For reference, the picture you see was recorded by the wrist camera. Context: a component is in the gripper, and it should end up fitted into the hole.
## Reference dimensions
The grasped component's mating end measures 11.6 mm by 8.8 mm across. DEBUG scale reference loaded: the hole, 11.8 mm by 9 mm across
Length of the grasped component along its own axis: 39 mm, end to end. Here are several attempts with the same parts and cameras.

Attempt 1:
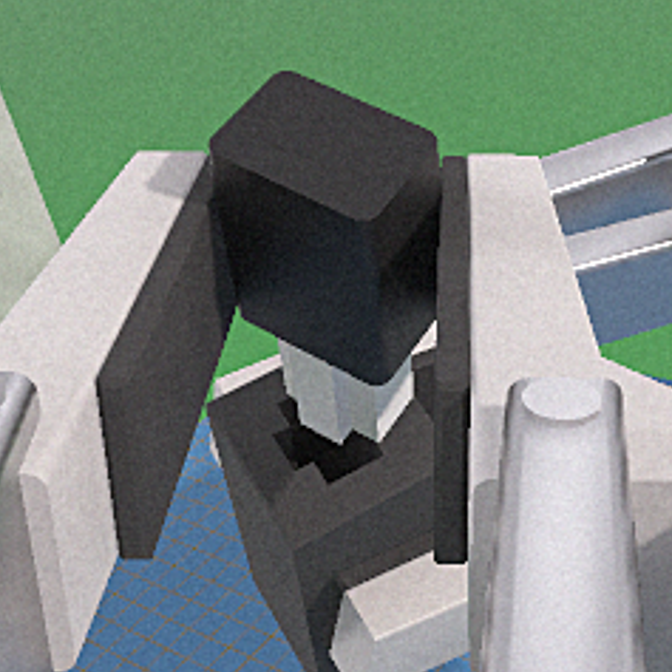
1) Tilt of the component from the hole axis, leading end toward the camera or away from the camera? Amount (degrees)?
0°

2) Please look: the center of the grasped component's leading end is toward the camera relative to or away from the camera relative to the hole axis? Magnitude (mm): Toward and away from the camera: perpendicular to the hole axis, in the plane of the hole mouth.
away, 1 mm

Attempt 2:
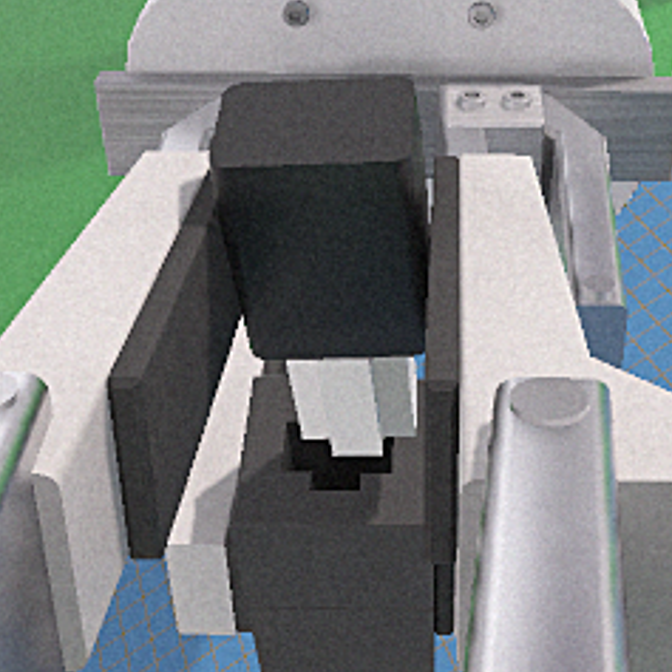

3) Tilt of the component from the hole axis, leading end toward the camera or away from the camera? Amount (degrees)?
toward, 1°
